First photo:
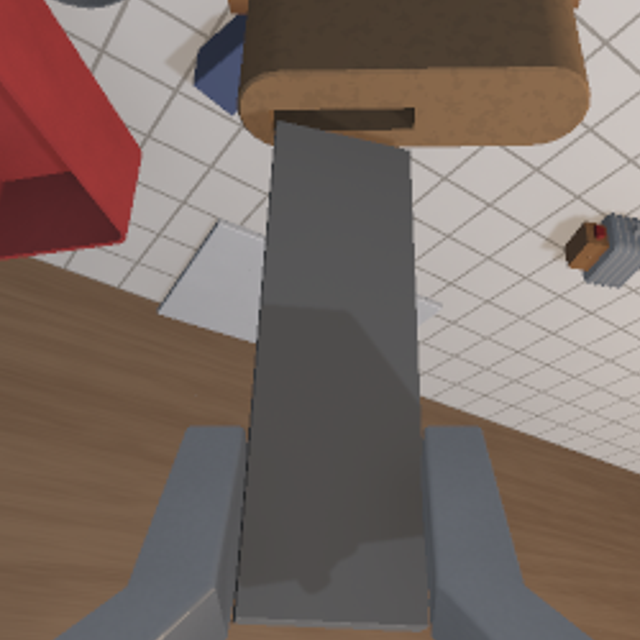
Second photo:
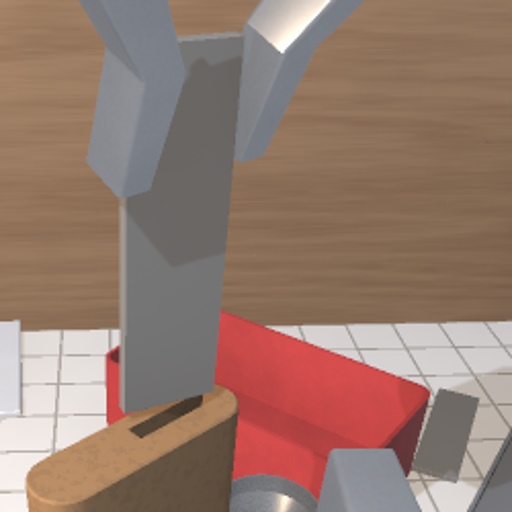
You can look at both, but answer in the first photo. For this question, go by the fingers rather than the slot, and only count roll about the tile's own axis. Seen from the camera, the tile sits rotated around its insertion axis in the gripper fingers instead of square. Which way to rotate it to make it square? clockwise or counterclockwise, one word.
counterclockwise
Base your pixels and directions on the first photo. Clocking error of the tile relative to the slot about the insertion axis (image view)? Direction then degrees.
CW 17 deg
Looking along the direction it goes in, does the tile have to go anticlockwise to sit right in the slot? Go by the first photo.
Yes
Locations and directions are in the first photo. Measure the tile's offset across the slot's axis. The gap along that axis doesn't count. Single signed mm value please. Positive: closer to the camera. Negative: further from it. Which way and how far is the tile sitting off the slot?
-2.5
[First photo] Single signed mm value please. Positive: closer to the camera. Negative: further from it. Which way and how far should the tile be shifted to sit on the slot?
2.5
